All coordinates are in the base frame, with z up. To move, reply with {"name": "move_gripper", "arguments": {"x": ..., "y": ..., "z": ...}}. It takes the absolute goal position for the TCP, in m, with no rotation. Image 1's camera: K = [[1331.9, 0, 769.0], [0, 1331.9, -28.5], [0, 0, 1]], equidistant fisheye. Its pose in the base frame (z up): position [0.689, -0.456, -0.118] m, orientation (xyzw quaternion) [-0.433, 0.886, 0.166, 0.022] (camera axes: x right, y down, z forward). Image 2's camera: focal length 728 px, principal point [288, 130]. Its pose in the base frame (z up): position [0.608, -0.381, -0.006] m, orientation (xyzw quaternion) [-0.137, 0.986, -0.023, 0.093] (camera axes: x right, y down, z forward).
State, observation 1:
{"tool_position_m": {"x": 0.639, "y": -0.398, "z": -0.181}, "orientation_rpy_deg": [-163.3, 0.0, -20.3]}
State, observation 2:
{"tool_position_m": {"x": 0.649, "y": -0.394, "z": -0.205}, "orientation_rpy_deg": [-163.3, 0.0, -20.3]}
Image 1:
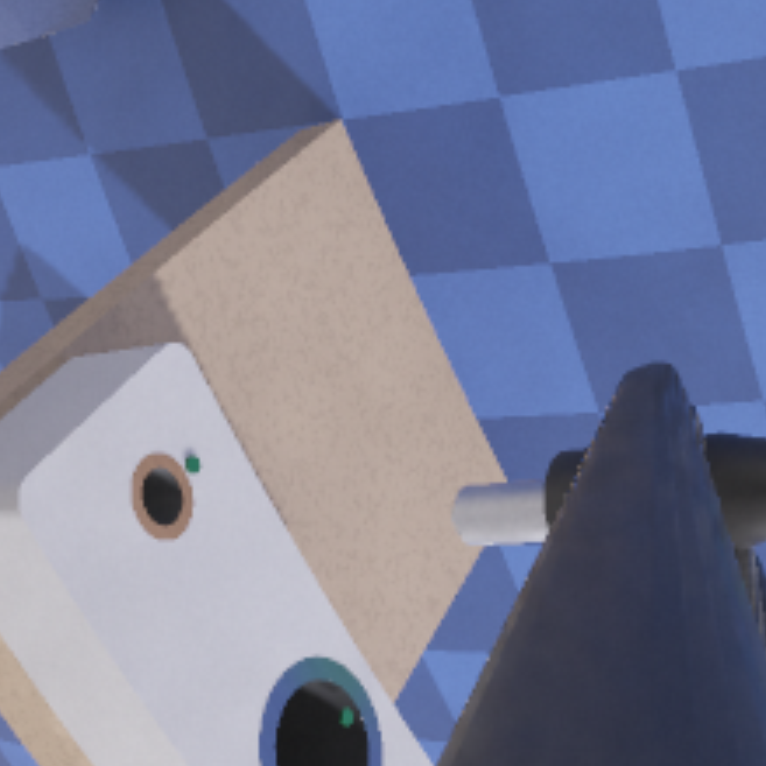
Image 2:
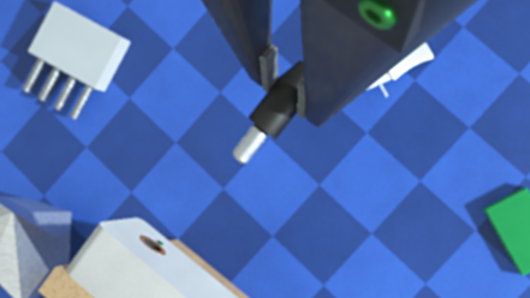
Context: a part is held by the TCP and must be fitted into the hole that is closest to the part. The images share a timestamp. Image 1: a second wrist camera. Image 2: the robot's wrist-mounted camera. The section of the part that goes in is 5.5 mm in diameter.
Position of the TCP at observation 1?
{"x": 0.639, "y": -0.398, "z": -0.181}
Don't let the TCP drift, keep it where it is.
{"name": "move_gripper", "arguments": {"x": 0.649, "y": -0.394, "z": -0.205}}
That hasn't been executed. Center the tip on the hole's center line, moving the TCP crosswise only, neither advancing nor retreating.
{"name": "move_gripper", "arguments": {"x": 0.654, "y": -0.396, "z": -0.205}}
